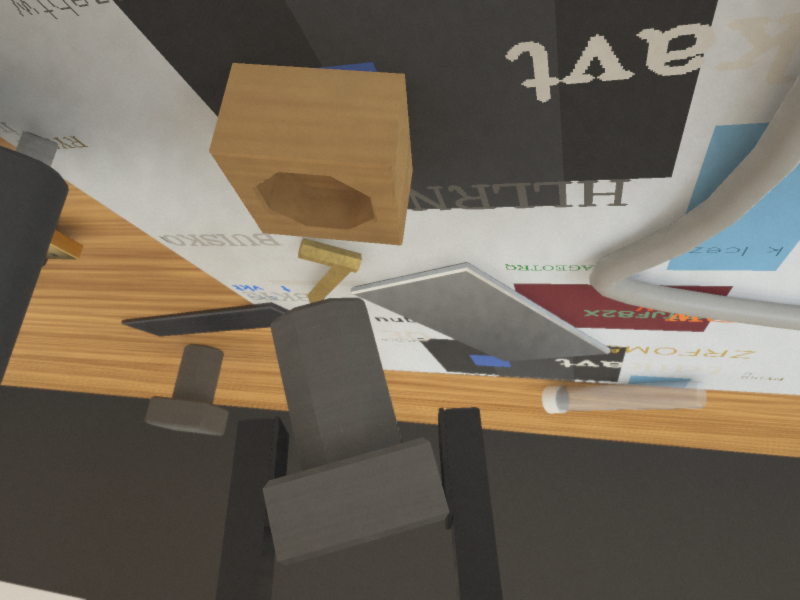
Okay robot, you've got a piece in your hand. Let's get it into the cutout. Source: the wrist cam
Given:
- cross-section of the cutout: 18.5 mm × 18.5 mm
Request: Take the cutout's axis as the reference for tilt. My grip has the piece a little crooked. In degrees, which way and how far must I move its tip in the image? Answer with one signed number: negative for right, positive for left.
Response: -23°

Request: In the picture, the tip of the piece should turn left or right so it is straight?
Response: right
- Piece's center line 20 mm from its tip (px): (343, 412)

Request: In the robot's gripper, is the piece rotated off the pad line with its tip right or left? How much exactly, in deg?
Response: 12° left

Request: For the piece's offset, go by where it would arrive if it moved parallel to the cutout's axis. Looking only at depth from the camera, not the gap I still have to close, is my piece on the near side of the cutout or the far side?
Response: It's on the far side.

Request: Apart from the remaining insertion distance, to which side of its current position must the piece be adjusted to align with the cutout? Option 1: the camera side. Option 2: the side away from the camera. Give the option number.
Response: 1

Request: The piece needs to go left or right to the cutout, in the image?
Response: Left
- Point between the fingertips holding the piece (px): (361, 421)
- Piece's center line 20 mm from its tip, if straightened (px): (300, 415)
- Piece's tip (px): (319, 312)
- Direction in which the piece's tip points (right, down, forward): [-0.26, -0.94, 0.24]
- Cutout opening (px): (316, 205)
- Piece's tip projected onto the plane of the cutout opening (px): (329, 258)
